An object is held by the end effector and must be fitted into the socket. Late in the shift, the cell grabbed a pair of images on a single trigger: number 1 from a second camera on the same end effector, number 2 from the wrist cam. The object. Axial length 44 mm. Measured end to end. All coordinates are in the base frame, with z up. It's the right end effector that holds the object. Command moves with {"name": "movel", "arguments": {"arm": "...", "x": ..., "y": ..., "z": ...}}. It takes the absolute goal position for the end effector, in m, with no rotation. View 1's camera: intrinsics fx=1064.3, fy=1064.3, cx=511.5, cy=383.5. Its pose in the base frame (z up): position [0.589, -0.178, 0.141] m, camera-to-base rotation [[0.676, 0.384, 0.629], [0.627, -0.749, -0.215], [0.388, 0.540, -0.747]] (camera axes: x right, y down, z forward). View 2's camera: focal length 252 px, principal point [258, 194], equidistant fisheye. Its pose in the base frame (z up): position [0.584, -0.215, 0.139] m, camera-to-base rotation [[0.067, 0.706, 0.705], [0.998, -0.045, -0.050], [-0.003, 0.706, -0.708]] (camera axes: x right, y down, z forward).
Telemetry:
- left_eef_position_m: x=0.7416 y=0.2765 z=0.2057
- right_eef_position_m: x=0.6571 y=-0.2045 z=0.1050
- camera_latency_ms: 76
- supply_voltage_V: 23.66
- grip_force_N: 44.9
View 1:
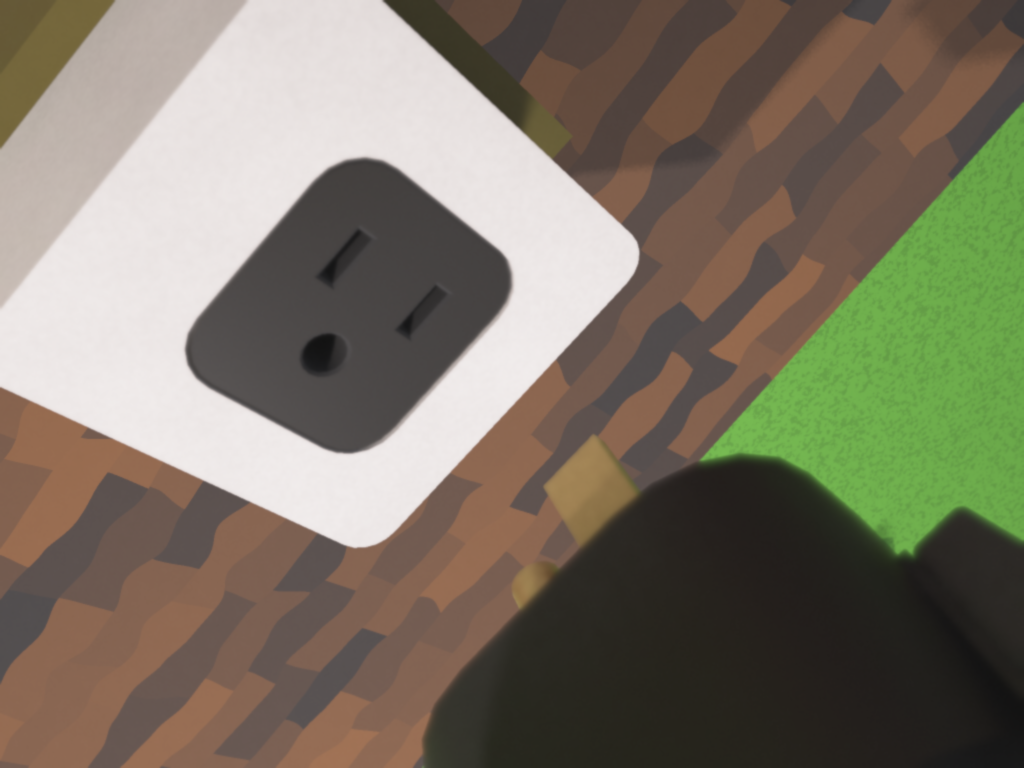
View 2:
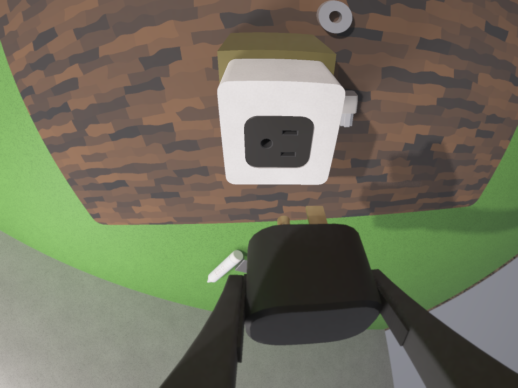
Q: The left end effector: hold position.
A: {"name": "movel", "arguments": {"arm": "left", "x": 0.7416, "y": 0.2765, "z": 0.2057}}
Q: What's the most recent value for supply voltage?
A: 23.66 V
